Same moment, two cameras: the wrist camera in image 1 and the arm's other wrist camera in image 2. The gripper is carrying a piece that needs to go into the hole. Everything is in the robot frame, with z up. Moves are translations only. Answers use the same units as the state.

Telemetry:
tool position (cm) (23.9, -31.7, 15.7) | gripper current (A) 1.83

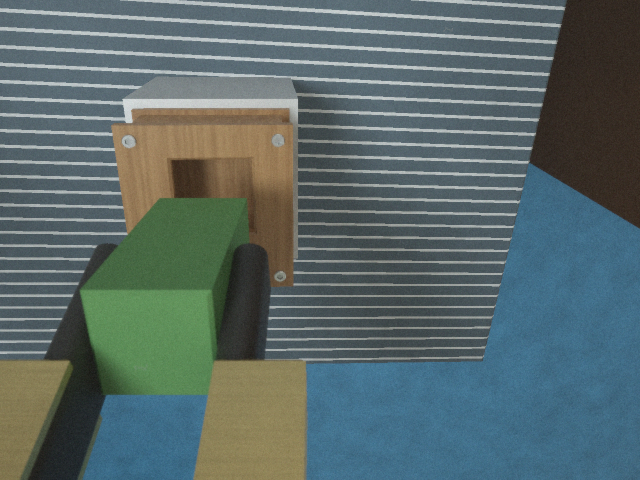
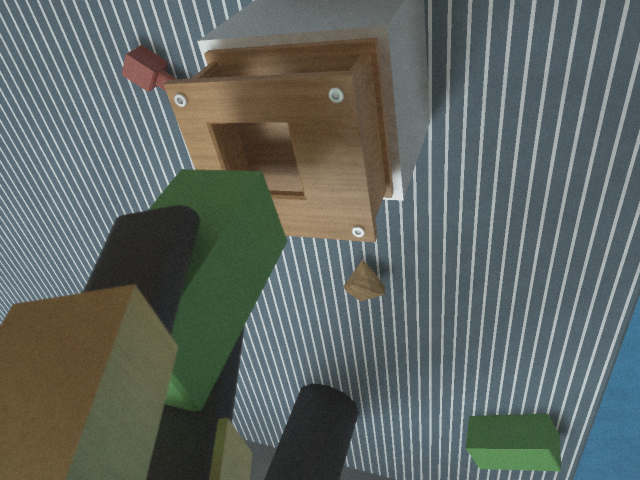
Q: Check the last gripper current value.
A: 1.83 A
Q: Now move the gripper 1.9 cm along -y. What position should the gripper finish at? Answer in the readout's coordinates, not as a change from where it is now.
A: (23.9, -33.6, 15.7)
